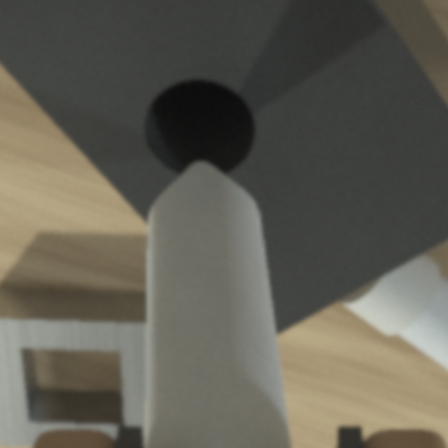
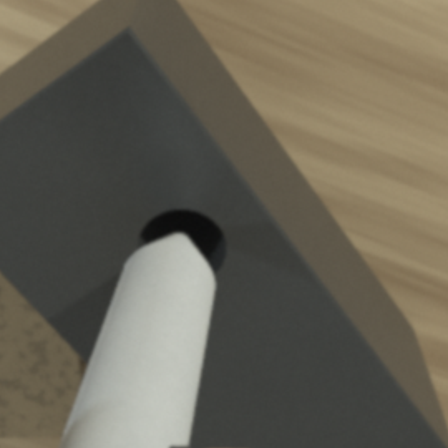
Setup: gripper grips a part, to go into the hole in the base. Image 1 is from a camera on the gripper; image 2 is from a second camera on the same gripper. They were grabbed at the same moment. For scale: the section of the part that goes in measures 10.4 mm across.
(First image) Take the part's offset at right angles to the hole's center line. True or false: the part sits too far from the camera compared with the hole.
True
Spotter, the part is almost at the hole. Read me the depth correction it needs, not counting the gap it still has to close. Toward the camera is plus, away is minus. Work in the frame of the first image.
+3 mm
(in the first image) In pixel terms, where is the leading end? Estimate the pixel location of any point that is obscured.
(201, 173)
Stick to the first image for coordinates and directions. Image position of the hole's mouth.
(200, 130)
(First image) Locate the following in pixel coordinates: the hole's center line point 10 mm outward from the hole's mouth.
(193, 179)
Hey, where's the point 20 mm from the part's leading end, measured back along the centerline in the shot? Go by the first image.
(208, 293)
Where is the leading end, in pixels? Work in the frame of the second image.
(178, 243)
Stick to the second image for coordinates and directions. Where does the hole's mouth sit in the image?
(181, 248)
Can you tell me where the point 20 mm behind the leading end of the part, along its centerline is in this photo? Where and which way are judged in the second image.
(153, 338)
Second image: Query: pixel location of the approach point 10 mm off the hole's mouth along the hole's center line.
(179, 291)
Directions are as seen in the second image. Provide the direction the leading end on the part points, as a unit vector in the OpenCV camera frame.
[0.14, -0.45, 0.88]
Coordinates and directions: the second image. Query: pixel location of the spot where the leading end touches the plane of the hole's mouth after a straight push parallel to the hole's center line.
(180, 228)
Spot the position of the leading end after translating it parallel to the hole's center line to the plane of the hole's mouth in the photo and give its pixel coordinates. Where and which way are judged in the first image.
(203, 155)
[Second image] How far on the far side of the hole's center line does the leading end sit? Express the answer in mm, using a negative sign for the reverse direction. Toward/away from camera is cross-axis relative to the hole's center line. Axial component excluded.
-3
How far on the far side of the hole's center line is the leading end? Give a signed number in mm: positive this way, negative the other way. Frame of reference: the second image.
-3
